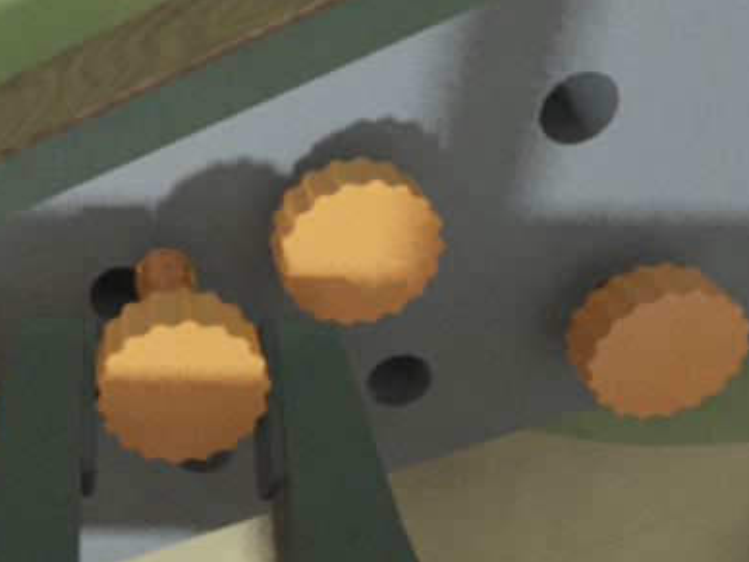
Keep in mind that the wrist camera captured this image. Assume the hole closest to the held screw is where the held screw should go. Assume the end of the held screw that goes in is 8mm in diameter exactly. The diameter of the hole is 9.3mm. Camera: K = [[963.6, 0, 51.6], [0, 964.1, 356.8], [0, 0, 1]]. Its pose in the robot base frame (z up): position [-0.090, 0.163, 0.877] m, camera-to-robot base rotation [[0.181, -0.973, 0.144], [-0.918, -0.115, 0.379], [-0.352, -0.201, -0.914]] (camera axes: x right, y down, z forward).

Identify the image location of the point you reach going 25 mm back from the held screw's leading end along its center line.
(179, 379)
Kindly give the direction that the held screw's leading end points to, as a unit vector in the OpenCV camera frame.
[0.03, -0.55, 0.83]
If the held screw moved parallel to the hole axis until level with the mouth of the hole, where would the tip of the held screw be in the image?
(163, 267)
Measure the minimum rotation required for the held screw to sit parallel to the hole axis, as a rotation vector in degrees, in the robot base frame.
[0, 0, 0]
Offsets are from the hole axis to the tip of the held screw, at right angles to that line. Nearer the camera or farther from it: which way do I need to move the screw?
Farther from it.
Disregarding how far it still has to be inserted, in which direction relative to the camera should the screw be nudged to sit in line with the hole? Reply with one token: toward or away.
away
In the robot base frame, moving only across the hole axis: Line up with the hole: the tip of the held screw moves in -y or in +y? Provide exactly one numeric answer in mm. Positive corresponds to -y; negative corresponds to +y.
-6
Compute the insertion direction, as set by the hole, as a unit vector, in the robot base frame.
[0.66, 0.35, -0.66]
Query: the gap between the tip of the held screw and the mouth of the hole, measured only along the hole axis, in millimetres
2 mm
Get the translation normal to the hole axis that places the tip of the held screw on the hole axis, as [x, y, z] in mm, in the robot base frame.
[-4.2, 5.5, -1.2]
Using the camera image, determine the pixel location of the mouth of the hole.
(122, 295)
